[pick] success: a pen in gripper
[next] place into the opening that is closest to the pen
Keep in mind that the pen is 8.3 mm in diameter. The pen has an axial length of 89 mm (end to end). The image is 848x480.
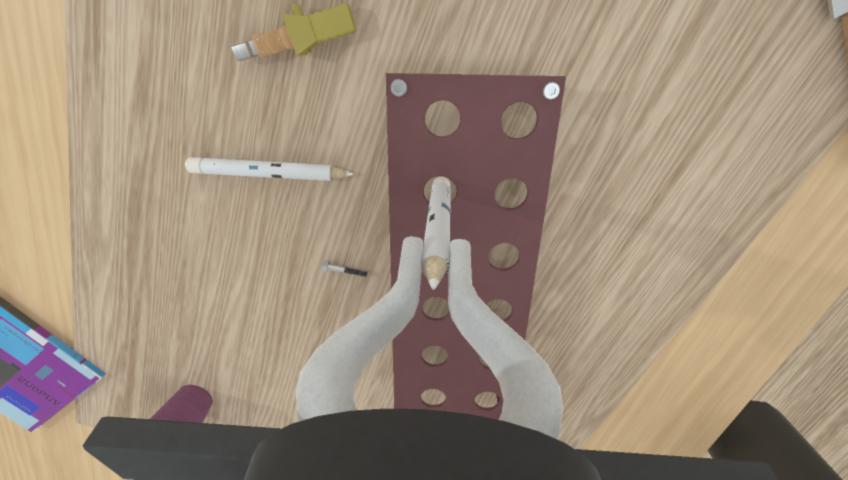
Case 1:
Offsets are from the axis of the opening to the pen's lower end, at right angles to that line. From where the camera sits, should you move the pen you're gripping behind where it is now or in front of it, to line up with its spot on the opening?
Behind

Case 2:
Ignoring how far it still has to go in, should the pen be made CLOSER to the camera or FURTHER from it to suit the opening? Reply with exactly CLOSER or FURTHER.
FURTHER

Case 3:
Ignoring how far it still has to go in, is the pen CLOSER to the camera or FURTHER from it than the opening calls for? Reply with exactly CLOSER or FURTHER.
CLOSER
